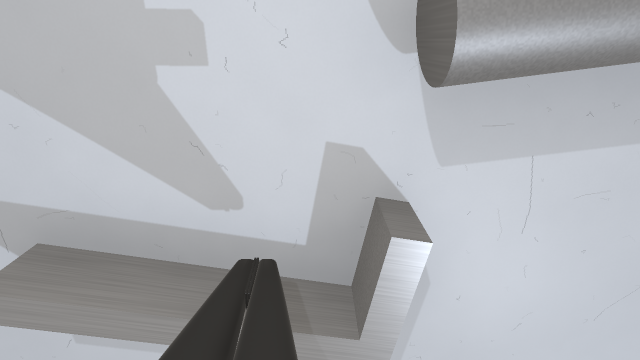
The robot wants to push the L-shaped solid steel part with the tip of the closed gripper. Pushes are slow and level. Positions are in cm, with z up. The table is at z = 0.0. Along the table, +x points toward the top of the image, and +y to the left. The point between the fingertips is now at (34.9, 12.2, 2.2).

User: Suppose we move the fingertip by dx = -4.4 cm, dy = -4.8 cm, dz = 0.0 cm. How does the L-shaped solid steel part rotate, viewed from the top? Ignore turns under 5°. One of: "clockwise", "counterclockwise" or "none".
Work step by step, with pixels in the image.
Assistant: The push goes from (257, 265) to (372, 345).
In the image, it goes mostly right.
The center of mass is at (246, 296). Projected to the push's height, it's at (243, 305).
The push's line passes above the center of mass.
Pushing right, above the center of mass, turns it clockwise.
Answer: clockwise
